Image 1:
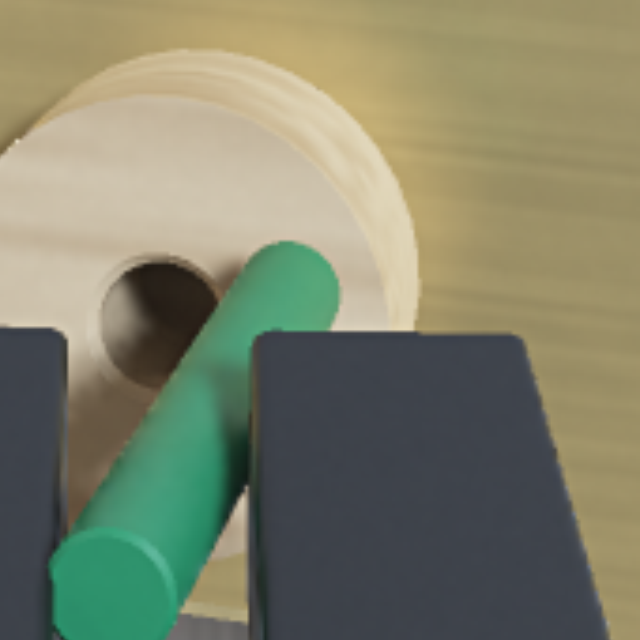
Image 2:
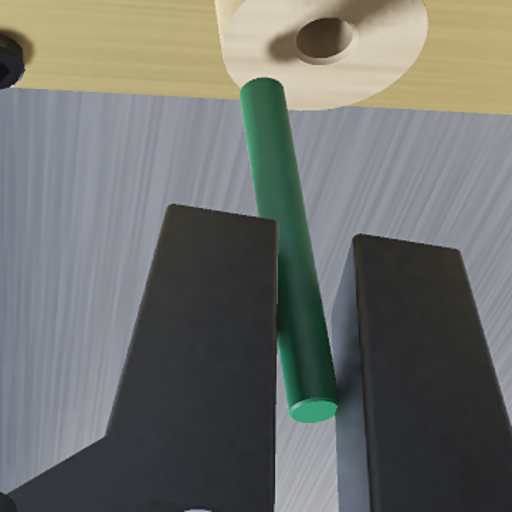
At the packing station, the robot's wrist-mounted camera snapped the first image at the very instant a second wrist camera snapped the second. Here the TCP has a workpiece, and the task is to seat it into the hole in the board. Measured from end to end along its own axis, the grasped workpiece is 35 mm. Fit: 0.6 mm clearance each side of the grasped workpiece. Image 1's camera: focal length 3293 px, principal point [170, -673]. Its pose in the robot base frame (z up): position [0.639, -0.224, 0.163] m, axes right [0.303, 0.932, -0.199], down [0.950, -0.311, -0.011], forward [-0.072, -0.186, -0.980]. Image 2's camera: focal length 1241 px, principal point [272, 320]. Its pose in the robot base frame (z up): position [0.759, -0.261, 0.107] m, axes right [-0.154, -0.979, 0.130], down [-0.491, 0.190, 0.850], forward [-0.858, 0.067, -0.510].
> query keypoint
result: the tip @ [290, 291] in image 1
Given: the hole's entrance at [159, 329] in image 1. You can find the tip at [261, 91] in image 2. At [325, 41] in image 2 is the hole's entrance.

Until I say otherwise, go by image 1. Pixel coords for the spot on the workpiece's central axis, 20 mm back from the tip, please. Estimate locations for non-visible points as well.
[197, 448]

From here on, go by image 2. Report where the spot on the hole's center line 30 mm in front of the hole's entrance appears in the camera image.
[380, 306]

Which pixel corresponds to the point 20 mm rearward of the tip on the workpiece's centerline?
[290, 264]

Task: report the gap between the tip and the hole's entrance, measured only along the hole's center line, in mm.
3.6

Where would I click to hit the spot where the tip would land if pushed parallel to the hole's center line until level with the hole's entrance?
[256, 62]

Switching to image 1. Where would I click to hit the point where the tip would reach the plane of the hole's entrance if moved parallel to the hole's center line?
[304, 267]

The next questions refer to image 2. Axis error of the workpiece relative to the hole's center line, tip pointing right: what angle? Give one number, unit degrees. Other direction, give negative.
0

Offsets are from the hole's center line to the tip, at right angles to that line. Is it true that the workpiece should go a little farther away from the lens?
No

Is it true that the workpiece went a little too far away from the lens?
Yes

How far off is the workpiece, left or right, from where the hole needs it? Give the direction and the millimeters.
6.8 mm left

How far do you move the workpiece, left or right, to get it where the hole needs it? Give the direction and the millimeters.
6.8 mm right

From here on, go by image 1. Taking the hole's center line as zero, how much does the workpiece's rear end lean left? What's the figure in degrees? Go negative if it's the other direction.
0

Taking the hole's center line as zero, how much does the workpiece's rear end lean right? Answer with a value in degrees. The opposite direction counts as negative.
0
